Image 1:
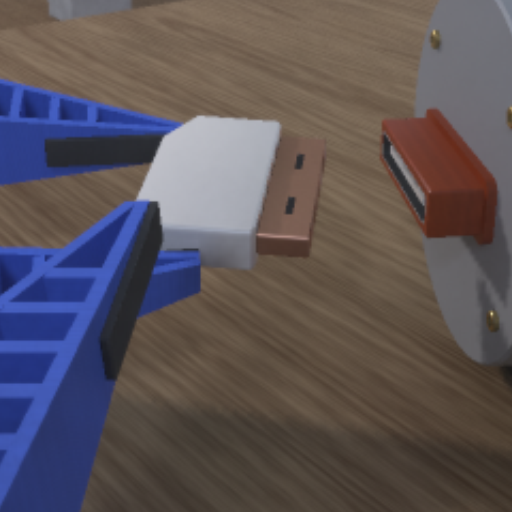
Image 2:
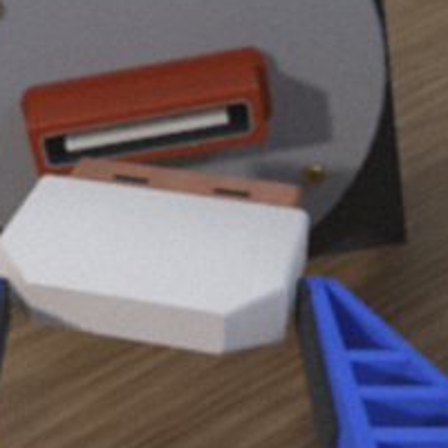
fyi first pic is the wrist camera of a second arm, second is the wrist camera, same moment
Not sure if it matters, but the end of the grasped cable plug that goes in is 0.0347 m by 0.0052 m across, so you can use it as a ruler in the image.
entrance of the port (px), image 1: [402, 174]
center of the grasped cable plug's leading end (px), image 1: [318, 194]
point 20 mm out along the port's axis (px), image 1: [309, 179]
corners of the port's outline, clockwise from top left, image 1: [383, 131], [425, 197], [423, 223], [382, 154]
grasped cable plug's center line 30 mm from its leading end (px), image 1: [171, 183]
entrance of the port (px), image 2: [146, 134]
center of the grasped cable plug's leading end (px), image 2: [188, 185]
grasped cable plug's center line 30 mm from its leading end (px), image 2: [133, 298]
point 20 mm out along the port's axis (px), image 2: [145, 191]
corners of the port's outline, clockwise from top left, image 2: [40, 137], [247, 100], [252, 131], [48, 167]
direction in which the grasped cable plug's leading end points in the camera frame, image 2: [0.27, -0.49, 0.83]
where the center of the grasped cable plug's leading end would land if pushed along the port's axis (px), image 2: [184, 130]
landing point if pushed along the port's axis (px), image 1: [410, 189]
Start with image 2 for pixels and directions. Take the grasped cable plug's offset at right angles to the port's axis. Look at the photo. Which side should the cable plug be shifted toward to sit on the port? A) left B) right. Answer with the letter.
A
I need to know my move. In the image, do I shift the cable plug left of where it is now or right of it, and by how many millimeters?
Left of it, 6 mm
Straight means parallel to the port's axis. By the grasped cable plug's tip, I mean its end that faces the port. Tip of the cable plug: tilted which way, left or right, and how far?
15° to the right
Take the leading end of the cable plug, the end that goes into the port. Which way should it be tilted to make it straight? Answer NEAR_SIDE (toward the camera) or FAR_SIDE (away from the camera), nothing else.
FAR_SIDE
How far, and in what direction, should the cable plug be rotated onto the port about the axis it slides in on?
11 degrees counterclockwise
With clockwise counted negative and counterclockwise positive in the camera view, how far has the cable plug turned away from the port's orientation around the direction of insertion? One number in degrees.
-11°
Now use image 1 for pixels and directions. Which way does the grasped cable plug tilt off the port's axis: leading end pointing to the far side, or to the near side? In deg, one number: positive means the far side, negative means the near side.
-14
